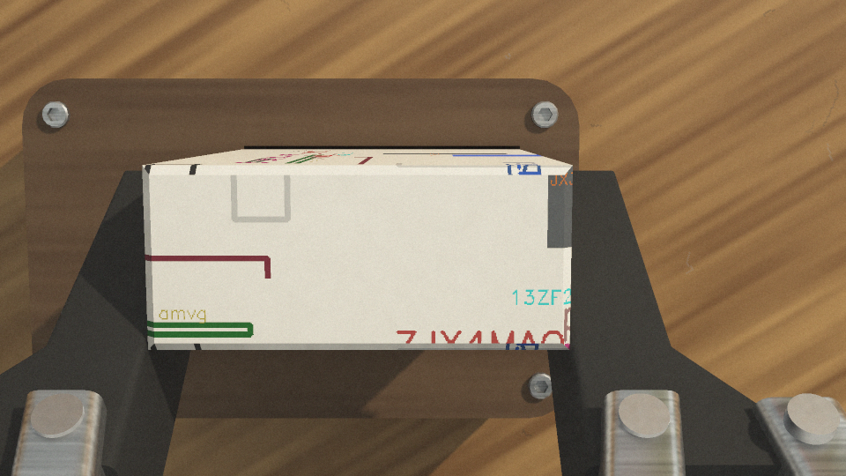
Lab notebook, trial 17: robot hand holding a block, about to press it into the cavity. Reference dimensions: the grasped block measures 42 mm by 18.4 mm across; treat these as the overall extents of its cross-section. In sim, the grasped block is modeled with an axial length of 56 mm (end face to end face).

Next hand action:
It's lined up and straight, so slide it straight in.
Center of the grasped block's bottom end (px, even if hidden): (381, 209)
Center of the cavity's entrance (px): (382, 207)
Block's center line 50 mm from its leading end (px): (361, 252)
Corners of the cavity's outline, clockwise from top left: (243, 145), (519, 145), (518, 267), (246, 267)
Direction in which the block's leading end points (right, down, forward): [0.00, -0.12, 0.99]
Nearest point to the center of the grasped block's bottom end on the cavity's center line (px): (381, 209)
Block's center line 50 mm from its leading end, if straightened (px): (360, 252)
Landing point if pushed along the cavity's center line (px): (382, 208)
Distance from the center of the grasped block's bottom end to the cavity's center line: 0.1 mm
